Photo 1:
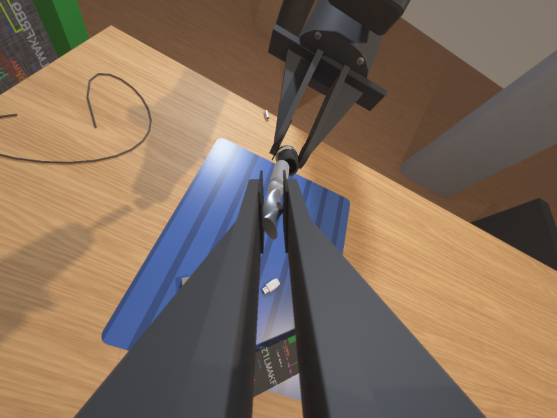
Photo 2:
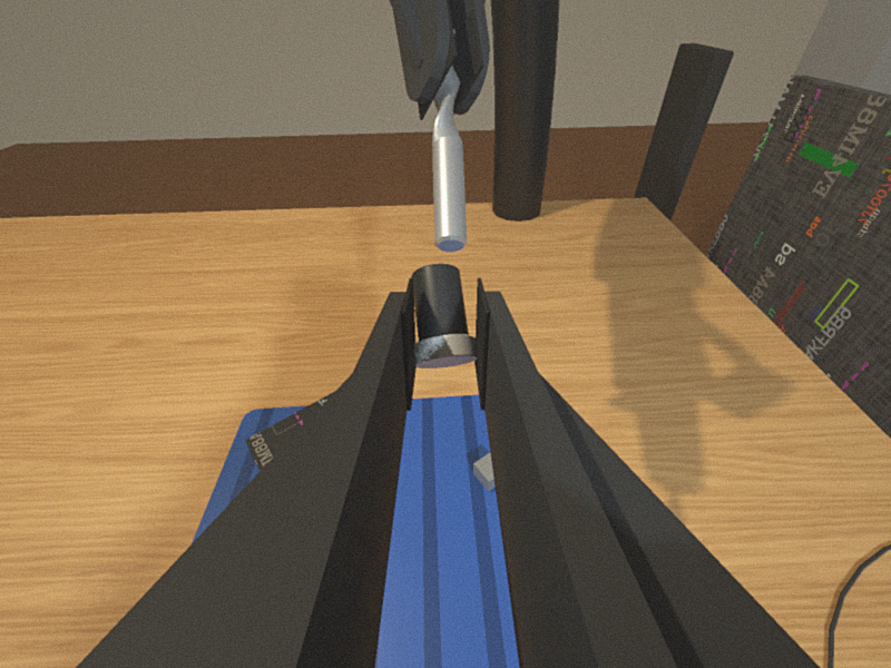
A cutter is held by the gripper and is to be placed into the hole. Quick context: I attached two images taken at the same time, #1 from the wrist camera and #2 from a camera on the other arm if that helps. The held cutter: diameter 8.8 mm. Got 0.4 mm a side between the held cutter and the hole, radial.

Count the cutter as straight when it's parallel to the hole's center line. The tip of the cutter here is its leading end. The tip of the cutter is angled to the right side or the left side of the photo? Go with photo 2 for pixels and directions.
It is angled to the left side.
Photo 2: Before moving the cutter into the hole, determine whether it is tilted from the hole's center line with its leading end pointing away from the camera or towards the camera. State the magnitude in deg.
towards, 1°
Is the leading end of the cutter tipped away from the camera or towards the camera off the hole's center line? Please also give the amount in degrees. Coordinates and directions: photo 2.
towards, 1°
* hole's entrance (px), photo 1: [288, 166]
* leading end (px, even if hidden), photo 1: [281, 167]
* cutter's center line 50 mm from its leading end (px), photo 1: [275, 201]
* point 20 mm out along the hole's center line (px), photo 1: [291, 178]
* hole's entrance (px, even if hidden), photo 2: [435, 273]
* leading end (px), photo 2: [450, 246]
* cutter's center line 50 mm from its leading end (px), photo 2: [445, 94]
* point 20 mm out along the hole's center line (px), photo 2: [426, 206]
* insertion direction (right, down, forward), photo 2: [0.13, 0.96, -0.23]
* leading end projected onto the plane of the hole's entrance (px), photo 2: [454, 271]
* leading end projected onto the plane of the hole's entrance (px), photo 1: [281, 163]
